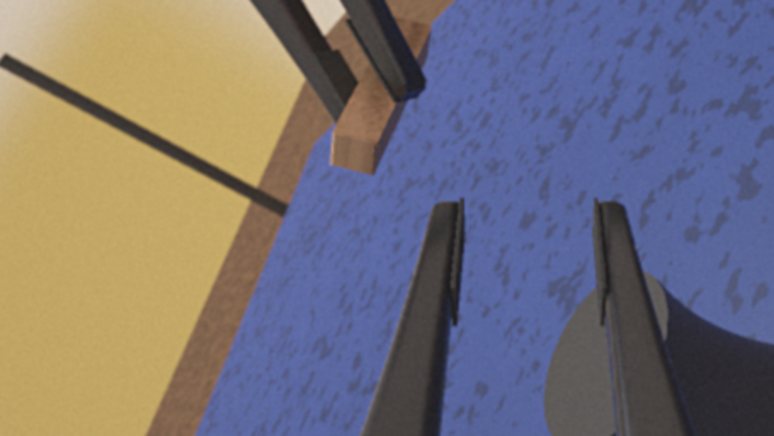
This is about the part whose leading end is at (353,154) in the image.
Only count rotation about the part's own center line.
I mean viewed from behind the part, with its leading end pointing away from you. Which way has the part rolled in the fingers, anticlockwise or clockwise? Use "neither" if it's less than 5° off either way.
Clockwise
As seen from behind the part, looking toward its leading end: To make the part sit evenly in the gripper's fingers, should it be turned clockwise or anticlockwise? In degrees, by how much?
31° anticlockwise
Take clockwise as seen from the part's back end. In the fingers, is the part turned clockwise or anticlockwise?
Clockwise
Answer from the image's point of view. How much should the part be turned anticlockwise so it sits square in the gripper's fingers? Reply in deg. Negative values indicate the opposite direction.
-31
